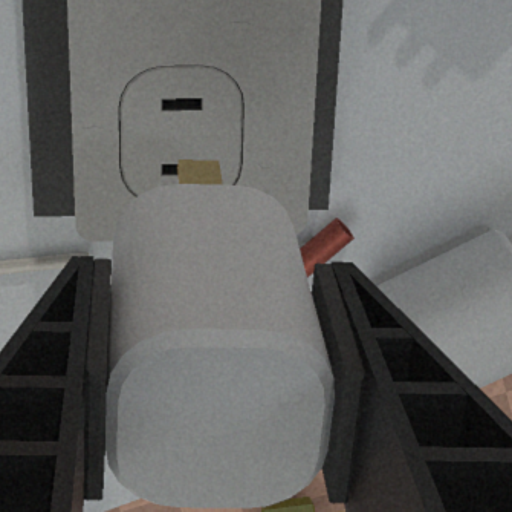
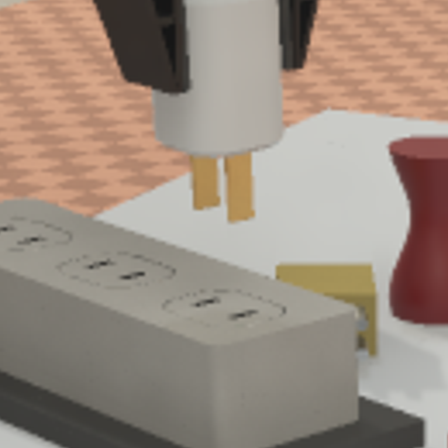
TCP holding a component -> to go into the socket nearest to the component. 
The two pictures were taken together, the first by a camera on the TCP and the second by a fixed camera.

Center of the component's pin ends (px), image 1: [196, 199]
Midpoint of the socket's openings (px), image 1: [181, 137]
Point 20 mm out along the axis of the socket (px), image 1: [189, 194]
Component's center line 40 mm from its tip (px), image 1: [213, 371]
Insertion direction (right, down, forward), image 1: [-0.05, -0.36, 0.93]
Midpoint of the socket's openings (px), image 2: [224, 308]
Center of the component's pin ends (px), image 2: [223, 214]
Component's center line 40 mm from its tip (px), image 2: [213, 30]
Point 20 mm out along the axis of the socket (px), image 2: [220, 221]
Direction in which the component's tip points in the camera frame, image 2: [-0.01, 0.87, 0.50]
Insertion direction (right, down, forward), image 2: [-0.02, 0.88, 0.47]
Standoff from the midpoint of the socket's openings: 21.4 mm
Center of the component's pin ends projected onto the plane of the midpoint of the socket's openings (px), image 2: [227, 307]
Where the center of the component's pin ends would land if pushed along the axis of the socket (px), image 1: [186, 138]
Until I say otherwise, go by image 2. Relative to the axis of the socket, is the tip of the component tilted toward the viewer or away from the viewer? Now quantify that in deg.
Away, 1.4 degrees
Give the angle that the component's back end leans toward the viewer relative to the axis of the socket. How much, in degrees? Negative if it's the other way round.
1.4
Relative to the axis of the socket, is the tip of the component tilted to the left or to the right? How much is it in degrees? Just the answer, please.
Right, 0.8 degrees
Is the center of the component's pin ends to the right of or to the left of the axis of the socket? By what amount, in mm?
Right, 0.8 mm
